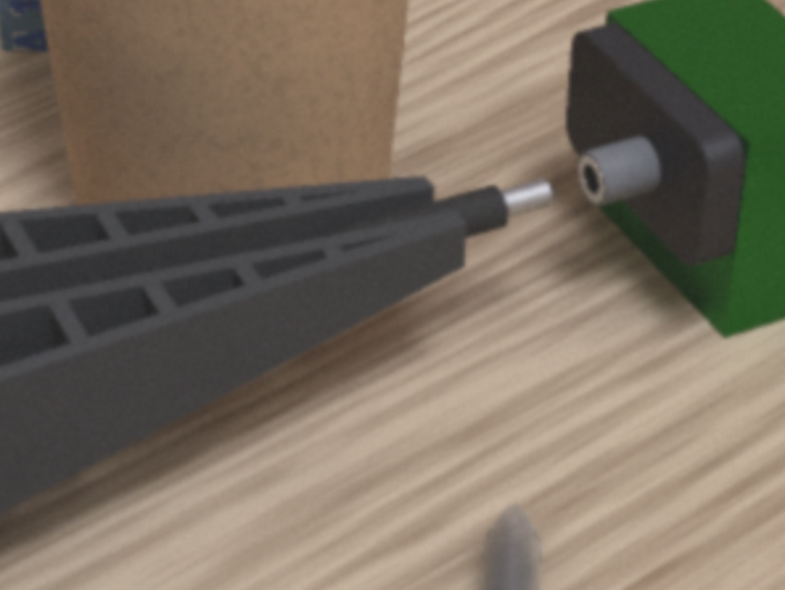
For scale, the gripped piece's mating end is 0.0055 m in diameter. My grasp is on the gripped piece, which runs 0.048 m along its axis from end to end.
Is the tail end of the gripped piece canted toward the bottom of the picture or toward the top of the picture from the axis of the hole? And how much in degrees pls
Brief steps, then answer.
Tip at (548, 191)
10 mm back along its center line: (502, 204)
If it were straight, that would be at (502, 204)
The difference has a component of 0.0 px toward the bottom of the picture
At about 5.24 px/mm, that's 0.0 / 5.24 = 0.0 mm
Its tail end leans asin(0.0 / 10) = 0° that way
Final answer: 0°
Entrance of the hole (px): (591, 179)
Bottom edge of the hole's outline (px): (595, 194)
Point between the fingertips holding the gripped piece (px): (444, 220)
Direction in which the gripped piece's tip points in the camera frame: [0.93, -0.26, 0.28]
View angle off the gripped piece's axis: 65°

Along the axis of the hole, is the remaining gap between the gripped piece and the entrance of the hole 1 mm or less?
No
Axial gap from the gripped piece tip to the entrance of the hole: 10.5 mm
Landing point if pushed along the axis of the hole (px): (596, 177)
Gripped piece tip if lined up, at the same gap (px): (543, 192)
